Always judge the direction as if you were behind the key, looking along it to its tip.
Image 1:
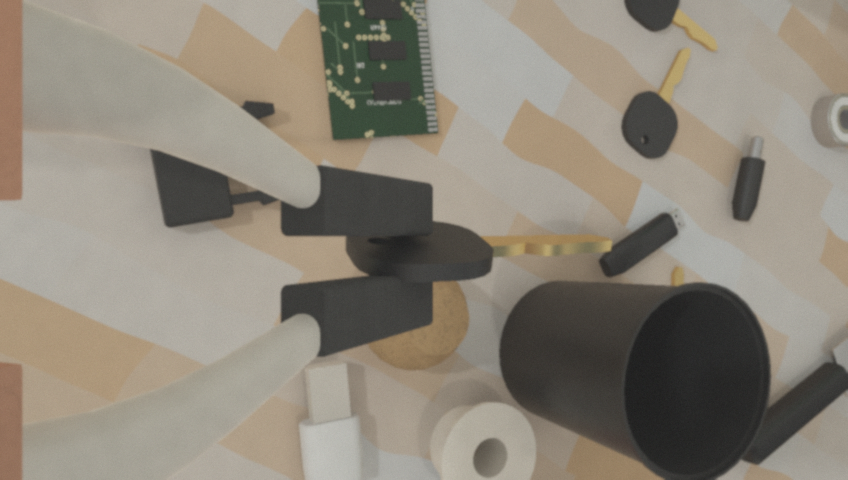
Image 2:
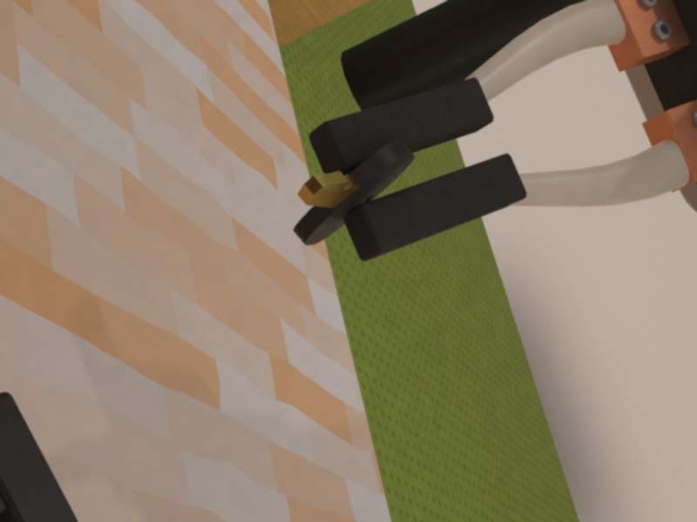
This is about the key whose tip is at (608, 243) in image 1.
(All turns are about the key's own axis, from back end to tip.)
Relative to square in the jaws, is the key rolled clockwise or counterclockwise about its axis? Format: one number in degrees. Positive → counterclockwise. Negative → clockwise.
-18
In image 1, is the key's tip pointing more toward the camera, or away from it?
away
